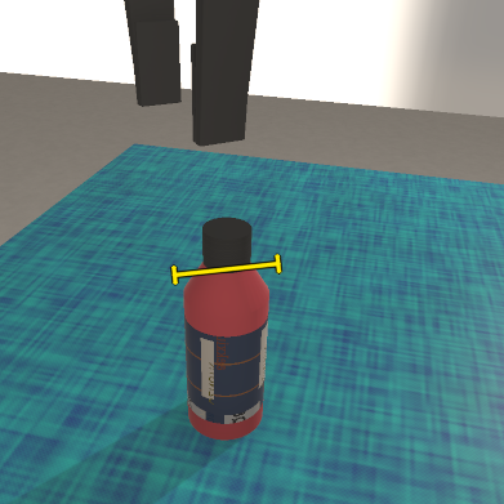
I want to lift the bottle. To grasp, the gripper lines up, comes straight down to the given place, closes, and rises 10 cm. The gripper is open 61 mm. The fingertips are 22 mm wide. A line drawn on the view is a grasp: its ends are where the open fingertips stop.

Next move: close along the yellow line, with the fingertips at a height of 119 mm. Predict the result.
It's held firmly, and lifts cleanly.
